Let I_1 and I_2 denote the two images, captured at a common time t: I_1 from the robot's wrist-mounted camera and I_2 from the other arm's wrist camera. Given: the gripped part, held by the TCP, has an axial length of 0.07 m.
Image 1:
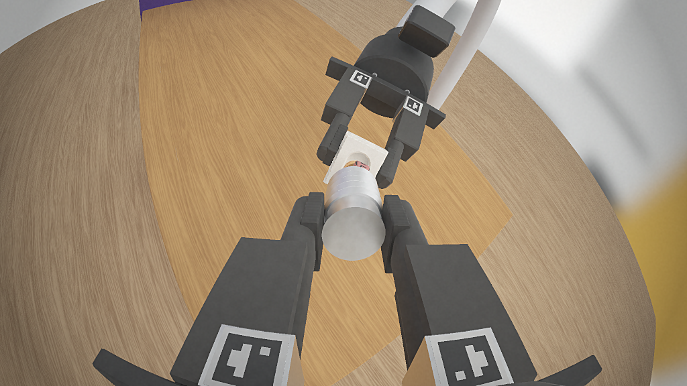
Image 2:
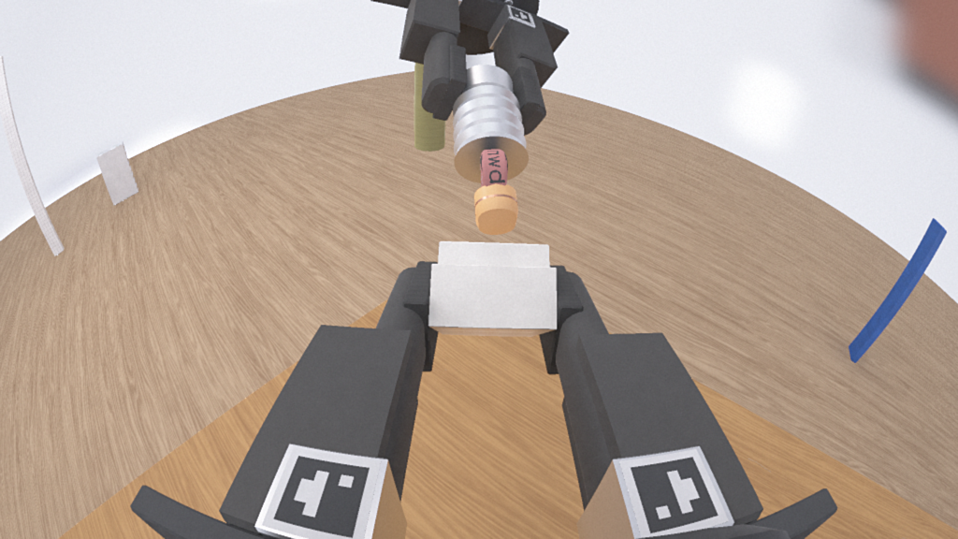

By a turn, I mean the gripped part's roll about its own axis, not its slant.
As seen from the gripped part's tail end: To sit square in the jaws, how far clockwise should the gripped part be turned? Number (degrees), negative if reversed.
-25

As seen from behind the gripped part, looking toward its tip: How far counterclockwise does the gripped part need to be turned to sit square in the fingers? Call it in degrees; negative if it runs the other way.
25

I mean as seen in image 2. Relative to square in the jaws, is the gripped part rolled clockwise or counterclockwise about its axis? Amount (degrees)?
Counterclockwise, 25°

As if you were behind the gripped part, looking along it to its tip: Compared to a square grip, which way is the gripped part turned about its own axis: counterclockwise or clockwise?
Clockwise
